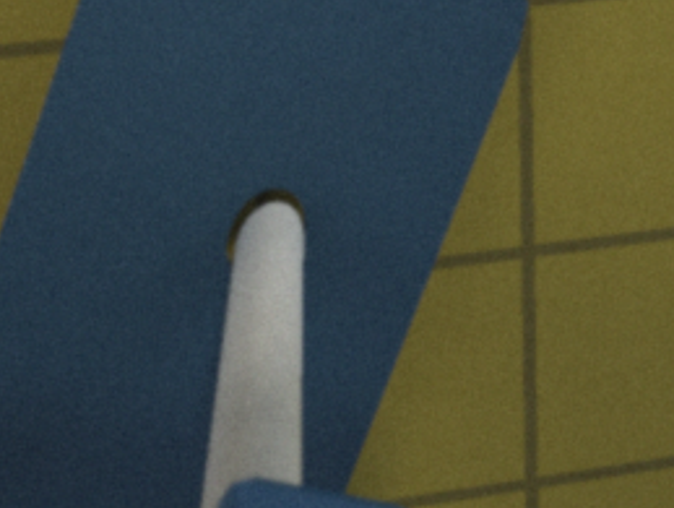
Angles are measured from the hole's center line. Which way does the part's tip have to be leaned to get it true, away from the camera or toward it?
Toward
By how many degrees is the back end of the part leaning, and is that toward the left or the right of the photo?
8°, toward the left.
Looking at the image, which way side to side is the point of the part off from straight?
Right
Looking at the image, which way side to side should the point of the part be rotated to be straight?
Left
